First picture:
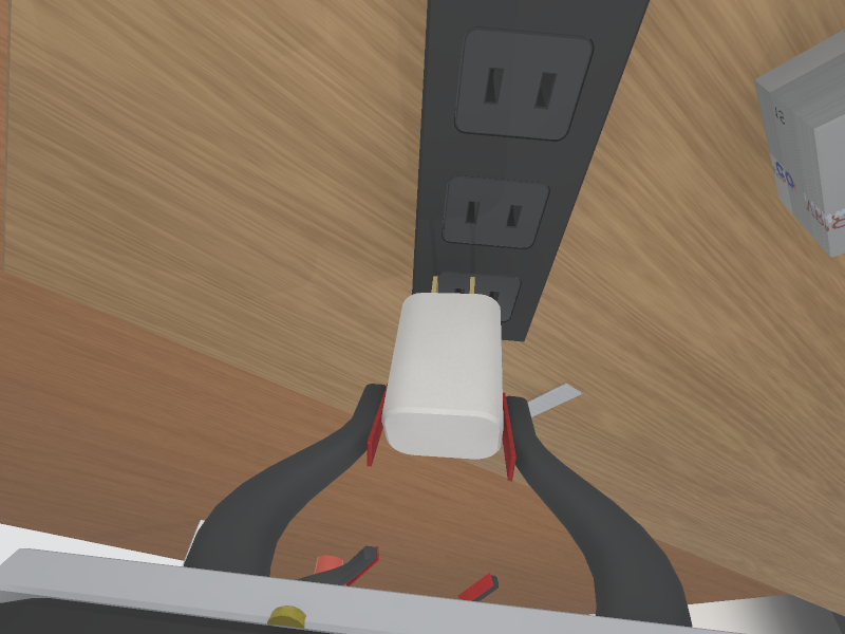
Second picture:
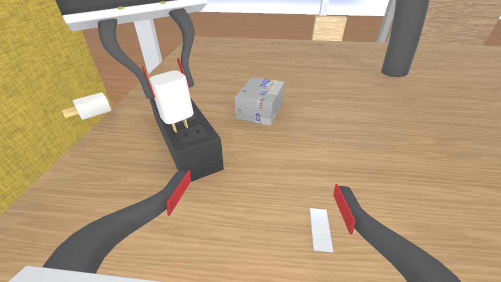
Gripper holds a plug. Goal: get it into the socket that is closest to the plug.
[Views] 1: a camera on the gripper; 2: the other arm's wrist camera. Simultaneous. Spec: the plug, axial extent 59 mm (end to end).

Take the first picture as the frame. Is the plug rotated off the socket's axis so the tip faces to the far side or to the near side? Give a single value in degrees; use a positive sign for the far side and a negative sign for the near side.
+0.3
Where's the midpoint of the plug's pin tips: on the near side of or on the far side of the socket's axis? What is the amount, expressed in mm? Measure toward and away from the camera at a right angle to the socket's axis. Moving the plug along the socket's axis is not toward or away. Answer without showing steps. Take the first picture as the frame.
10.1 mm to the near side
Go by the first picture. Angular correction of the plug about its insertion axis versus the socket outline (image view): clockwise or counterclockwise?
clockwise
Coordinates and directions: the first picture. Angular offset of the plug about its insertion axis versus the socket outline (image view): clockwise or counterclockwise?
counterclockwise
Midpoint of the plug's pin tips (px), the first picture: (454, 282)
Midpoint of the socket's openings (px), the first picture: (475, 298)
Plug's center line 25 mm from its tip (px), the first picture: (449, 337)
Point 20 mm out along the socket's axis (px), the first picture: (476, 340)
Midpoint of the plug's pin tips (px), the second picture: (180, 129)
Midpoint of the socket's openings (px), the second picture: (191, 132)
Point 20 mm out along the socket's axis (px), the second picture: (188, 116)
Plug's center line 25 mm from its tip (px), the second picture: (175, 109)
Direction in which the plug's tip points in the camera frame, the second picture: [0.03, 0.77, 0.64]
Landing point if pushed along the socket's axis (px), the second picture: (181, 130)
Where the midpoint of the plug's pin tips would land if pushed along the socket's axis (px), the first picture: (454, 278)
